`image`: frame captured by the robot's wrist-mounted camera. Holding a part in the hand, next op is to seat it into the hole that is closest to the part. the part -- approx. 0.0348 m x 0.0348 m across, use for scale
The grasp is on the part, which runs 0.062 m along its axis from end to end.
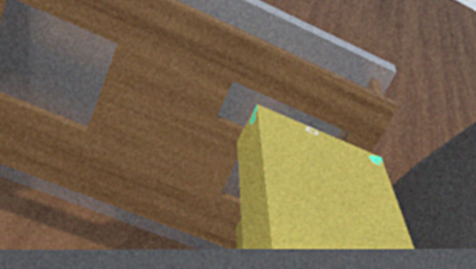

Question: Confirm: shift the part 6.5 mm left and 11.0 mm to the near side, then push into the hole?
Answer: No. That move goes the wrong way. Swing the part's back end 6° left and 2° to the near side, pivoting on its leading end. Turn it 3° counterclockwise, as seen from its back end. Move the part 6.5 mm left and 11.0 mm to the far side. Then guide it straight in.
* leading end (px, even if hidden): (288, 183)
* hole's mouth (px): (266, 158)
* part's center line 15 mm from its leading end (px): (293, 218)
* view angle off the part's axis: 34°
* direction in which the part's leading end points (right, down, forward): [-0.14, -0.59, 0.80]
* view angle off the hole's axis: 29°
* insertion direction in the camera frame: [-0.03, -0.55, 0.84]
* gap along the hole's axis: 31.6 mm
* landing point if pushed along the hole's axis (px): (290, 127)
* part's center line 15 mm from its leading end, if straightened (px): (286, 215)
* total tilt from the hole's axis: 7°
